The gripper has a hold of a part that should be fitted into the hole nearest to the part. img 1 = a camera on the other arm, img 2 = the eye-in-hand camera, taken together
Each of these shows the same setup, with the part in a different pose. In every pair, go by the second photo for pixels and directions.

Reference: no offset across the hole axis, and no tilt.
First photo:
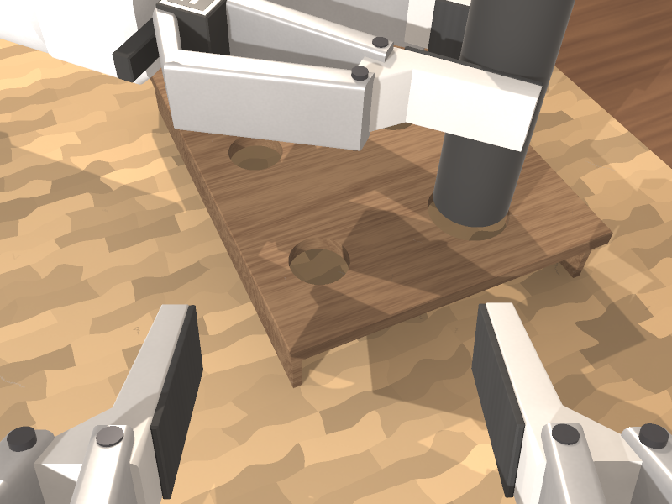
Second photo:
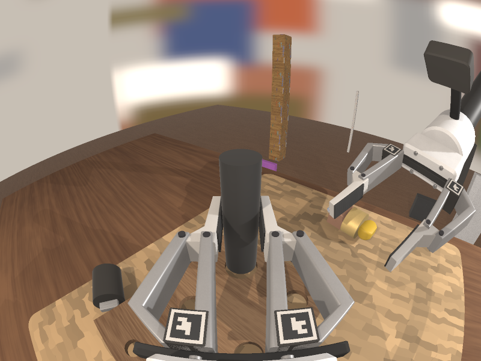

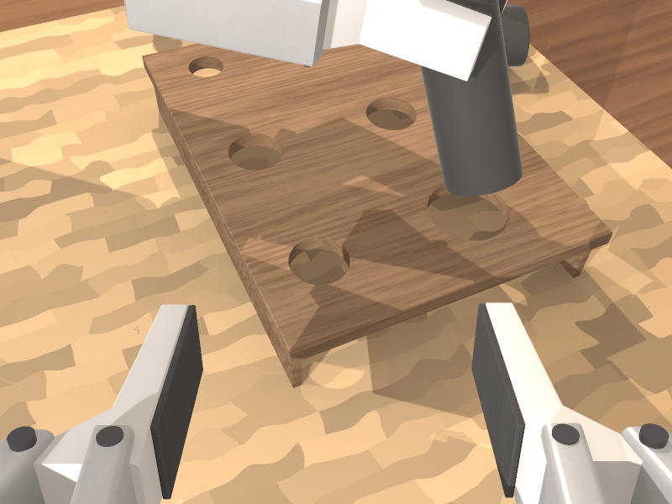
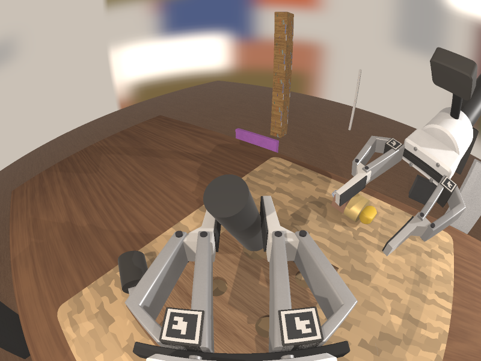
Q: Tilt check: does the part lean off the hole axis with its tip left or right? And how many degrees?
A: 10° right
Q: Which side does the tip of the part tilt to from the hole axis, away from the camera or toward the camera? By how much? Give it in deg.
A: 25° away
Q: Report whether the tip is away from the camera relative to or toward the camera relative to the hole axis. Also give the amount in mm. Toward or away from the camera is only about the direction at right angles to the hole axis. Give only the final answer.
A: 2 mm away
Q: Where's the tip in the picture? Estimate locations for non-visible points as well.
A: [254, 238]
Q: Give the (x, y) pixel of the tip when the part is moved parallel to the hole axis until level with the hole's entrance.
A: [254, 246]
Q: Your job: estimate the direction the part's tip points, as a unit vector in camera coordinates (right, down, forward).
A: [0.22, 0.48, 0.85]

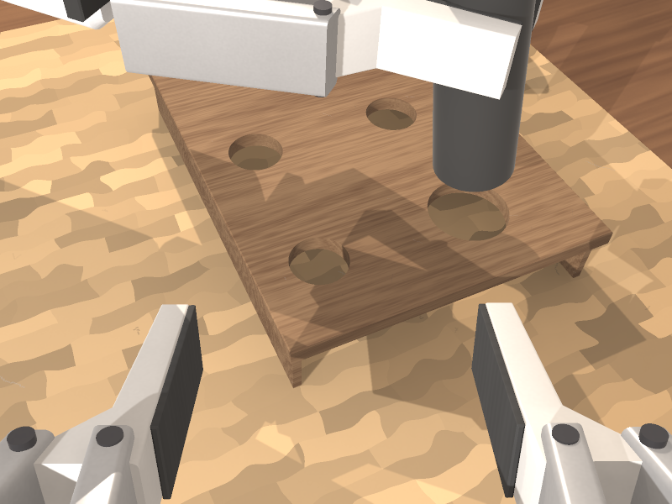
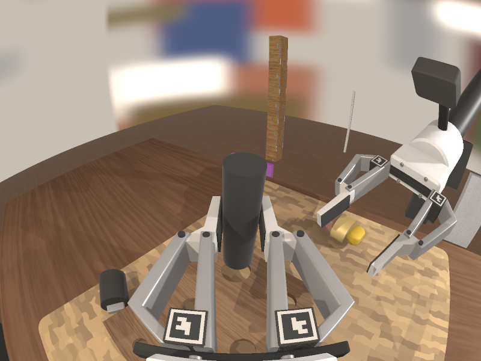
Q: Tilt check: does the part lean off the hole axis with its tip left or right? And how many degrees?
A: 3° left
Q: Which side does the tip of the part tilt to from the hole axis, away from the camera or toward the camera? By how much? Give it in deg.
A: 7° away
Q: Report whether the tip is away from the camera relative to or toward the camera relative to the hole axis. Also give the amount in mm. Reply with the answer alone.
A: 2 mm toward
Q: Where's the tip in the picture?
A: [237, 257]
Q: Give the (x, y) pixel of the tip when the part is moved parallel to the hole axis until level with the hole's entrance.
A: [237, 271]
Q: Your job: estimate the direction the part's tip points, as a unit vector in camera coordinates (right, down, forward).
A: [-0.05, 0.80, 0.60]
